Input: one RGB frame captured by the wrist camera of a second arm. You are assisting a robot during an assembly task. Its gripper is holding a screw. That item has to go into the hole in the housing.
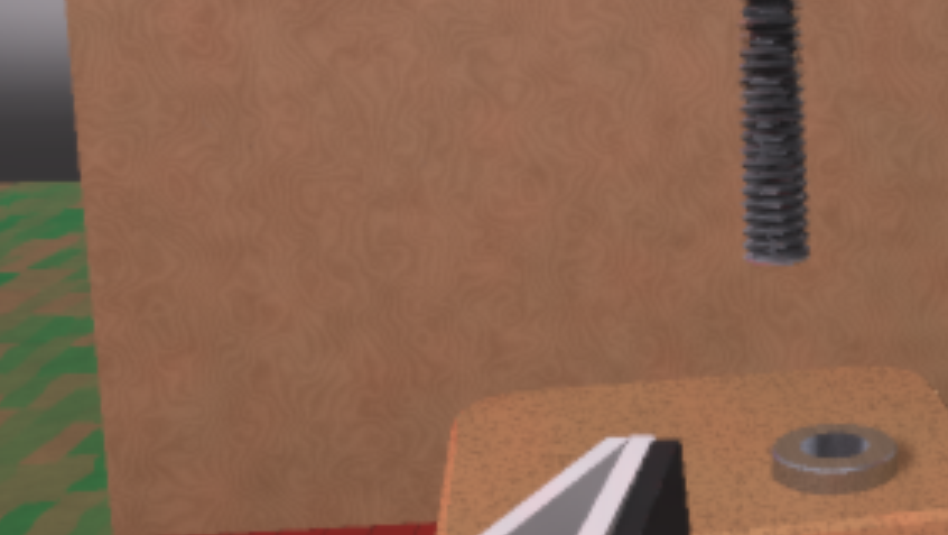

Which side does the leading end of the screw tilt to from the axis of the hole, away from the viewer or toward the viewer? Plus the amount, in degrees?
3° toward
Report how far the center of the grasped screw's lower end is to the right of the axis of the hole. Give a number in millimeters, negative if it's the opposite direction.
-8.6
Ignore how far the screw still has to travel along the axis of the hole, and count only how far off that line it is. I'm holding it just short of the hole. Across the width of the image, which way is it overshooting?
To the left.
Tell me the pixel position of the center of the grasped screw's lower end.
(777, 259)
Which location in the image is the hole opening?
(834, 445)
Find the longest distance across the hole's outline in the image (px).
68
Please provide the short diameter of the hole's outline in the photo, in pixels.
26
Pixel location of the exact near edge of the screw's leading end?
(776, 266)
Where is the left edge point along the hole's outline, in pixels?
(800, 446)
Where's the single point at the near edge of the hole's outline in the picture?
(835, 458)
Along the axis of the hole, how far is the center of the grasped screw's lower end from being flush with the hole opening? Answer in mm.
28.9 mm
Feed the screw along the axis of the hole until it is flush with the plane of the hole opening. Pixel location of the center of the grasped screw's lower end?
(777, 446)
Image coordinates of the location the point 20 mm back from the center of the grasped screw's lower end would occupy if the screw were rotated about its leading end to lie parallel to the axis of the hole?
(777, 125)
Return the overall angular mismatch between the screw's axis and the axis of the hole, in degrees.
3
